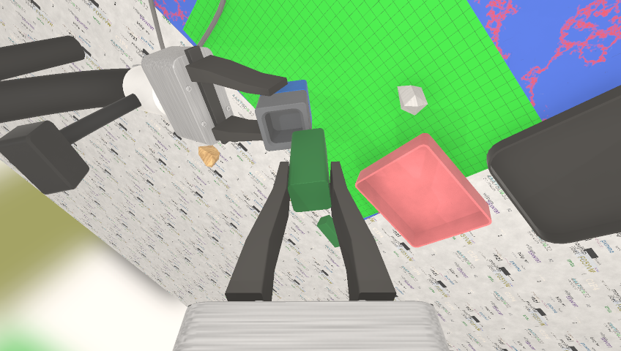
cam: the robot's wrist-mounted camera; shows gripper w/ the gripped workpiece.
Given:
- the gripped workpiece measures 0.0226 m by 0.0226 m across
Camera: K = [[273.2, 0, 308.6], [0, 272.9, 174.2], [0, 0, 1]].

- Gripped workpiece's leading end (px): (309, 143)
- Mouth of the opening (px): (284, 128)
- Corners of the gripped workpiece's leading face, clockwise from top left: (291, 131), (323, 127), (327, 153), (297, 157)
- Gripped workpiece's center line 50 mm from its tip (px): (310, 191)
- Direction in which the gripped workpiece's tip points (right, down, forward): [0.00, -0.64, 0.76]
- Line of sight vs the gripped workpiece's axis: 33°
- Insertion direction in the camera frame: [0.00, -0.64, 0.77]
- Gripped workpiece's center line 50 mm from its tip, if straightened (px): (309, 190)
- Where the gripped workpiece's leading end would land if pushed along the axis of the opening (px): (309, 141)

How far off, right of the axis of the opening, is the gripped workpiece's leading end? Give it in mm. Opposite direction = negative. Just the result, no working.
18

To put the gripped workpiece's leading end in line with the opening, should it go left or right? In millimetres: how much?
Left, 18 mm

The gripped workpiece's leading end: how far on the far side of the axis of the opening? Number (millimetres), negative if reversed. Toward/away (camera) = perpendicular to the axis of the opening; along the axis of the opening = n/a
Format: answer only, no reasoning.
9

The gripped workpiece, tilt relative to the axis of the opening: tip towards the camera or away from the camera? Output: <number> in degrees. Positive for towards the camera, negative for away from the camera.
1

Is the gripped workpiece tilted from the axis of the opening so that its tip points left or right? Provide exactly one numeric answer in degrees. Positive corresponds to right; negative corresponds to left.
0

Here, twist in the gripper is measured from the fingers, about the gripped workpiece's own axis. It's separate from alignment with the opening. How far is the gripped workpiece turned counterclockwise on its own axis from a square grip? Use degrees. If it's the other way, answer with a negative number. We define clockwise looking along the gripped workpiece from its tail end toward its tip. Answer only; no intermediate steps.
9

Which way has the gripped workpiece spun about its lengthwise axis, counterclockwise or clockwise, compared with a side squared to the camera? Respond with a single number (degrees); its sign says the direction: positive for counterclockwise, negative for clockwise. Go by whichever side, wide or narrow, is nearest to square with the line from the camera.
9
